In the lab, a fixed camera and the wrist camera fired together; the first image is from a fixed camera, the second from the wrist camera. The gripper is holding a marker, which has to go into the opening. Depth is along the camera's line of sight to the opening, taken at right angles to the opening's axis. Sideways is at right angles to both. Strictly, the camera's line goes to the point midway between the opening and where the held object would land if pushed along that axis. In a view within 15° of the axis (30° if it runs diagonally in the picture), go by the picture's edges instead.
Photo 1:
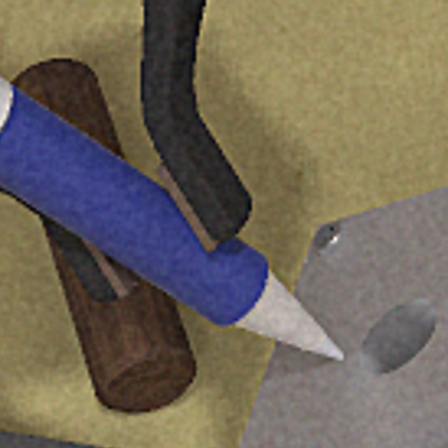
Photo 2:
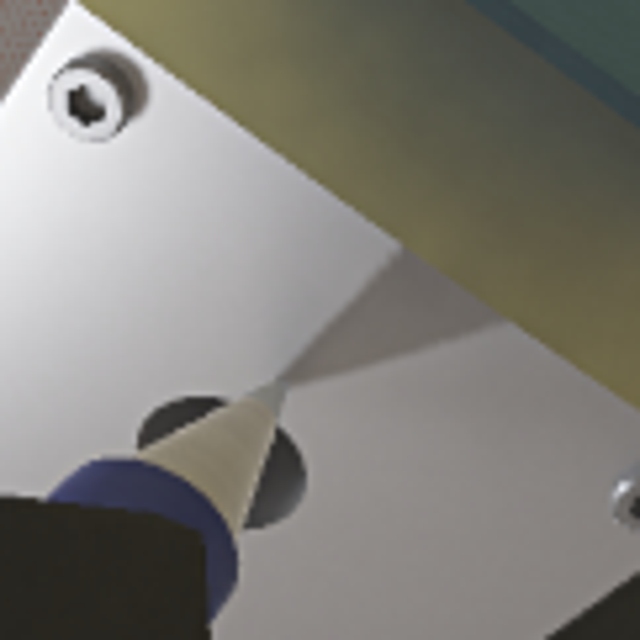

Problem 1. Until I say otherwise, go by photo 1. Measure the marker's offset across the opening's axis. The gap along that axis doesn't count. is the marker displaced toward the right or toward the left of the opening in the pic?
toward the left
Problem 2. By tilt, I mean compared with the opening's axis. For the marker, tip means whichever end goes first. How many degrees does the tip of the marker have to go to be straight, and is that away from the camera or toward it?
4.3°, toward the camera
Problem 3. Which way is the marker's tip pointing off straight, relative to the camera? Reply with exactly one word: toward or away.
away
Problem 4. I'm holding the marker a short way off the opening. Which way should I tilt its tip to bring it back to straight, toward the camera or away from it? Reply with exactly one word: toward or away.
toward
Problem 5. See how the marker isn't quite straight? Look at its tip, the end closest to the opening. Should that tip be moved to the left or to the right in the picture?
Left
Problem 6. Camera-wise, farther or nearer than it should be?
Farther
